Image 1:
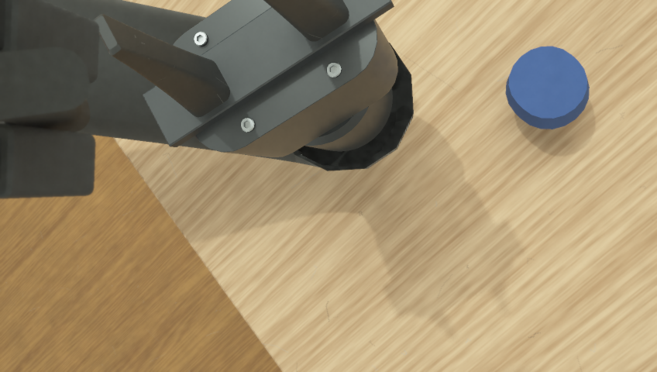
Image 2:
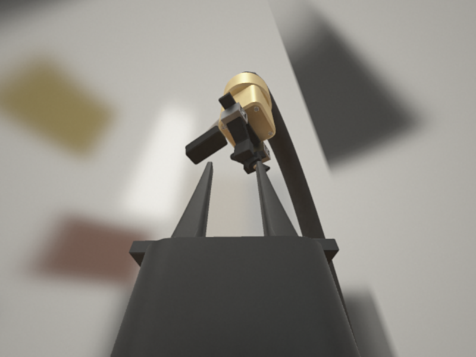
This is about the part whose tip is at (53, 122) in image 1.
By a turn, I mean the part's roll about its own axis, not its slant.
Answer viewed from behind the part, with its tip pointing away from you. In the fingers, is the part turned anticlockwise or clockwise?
Anticlockwise

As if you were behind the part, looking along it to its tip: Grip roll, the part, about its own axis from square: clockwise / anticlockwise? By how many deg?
Anticlockwise, 13.0°

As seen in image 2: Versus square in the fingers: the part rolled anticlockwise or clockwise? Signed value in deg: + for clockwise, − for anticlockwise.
13.0

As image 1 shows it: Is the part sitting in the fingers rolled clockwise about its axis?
No
